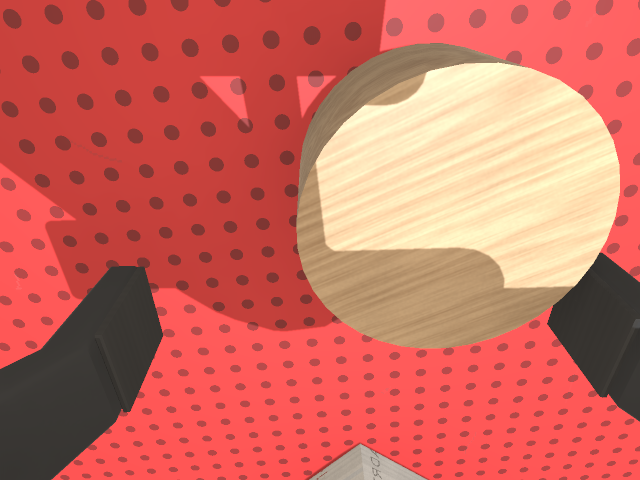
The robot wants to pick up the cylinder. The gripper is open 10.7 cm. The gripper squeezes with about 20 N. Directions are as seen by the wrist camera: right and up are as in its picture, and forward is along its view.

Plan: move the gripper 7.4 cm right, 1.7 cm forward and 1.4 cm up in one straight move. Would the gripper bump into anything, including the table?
Yes

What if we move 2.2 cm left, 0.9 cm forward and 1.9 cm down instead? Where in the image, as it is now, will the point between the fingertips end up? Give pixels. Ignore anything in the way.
(277, 356)

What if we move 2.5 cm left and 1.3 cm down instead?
(261, 343)

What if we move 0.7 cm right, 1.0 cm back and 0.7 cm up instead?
(388, 273)
